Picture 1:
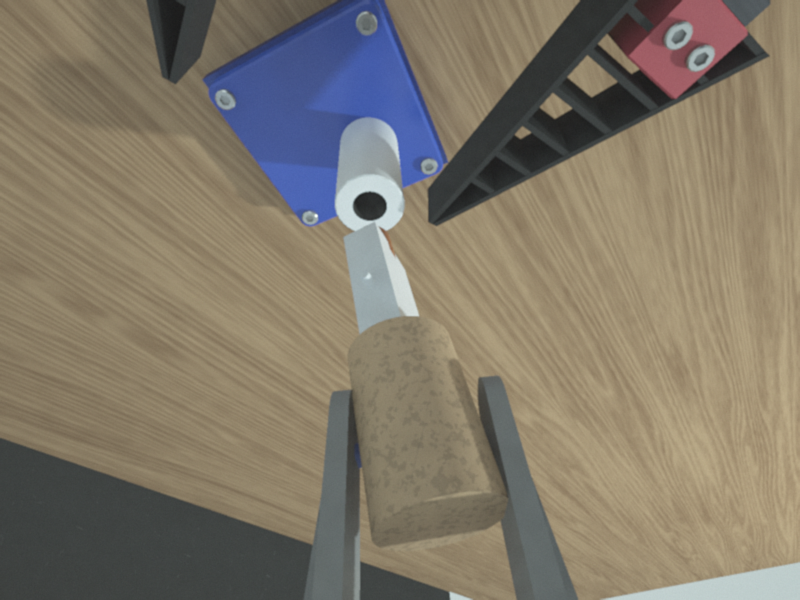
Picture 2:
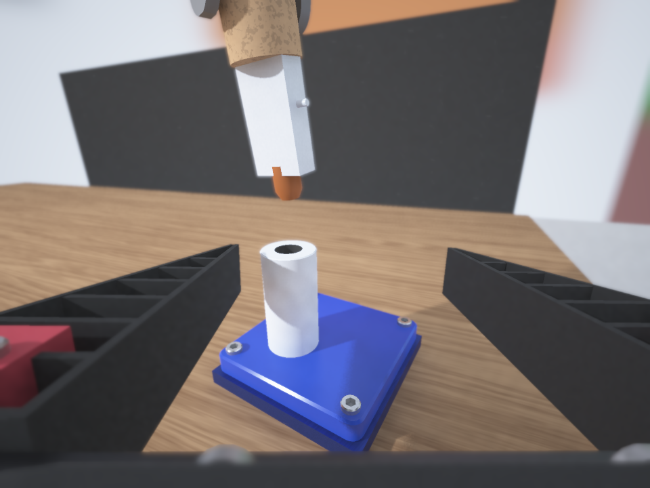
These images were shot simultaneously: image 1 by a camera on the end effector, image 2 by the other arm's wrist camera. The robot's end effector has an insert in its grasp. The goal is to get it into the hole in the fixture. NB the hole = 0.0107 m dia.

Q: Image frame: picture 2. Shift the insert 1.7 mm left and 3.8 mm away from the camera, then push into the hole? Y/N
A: No. Tilt the insert's tail end 7° right and 4° away from the camera, pivoting on its tip. Then make that move, and guide it straight in.
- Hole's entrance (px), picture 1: (369, 206)
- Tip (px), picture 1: (370, 234)
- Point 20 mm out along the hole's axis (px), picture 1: (370, 246)
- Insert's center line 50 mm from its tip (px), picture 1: (409, 390)
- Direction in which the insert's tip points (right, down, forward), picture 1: [-0.19, -0.67, 0.71]
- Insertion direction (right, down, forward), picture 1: [-0.06, -0.69, 0.72]
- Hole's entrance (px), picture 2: (288, 249)
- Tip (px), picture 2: (290, 198)
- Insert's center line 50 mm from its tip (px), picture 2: (260, 24)
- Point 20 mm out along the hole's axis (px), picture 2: (285, 196)
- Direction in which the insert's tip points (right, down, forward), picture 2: [0.12, 0.91, 0.41]
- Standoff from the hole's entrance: 20.1 mm
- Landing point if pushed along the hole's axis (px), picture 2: (293, 252)
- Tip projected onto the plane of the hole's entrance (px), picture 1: (370, 194)
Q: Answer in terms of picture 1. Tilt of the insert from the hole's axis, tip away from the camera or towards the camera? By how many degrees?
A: Away, 1°
